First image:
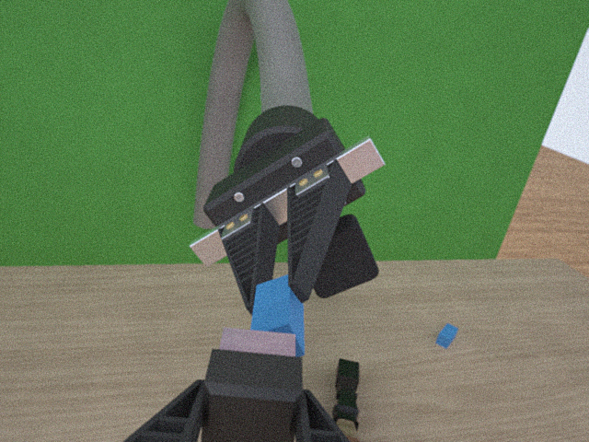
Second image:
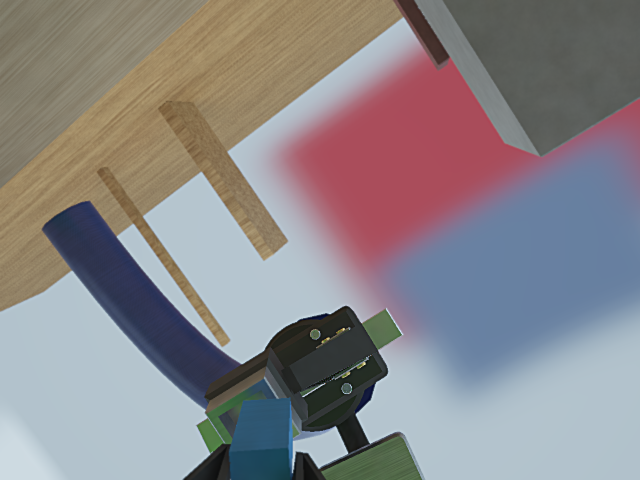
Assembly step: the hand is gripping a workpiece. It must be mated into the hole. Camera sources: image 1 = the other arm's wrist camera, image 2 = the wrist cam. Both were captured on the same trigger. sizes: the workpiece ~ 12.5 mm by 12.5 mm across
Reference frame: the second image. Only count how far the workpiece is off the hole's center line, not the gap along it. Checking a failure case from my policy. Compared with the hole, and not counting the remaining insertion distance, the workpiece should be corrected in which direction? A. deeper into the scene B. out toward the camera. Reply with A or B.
A
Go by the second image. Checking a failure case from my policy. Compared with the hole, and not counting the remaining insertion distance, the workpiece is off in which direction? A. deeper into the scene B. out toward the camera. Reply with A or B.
B
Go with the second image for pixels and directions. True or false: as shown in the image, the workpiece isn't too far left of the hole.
True
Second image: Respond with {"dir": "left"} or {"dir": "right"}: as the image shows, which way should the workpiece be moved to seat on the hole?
{"dir": "left"}
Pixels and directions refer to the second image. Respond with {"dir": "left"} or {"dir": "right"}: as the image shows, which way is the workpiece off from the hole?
{"dir": "right"}
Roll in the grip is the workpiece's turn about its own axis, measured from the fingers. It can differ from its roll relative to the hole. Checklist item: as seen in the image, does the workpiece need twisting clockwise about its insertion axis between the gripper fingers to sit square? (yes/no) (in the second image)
Yes
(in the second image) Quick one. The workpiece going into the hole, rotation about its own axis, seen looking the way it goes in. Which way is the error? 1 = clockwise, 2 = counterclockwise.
1
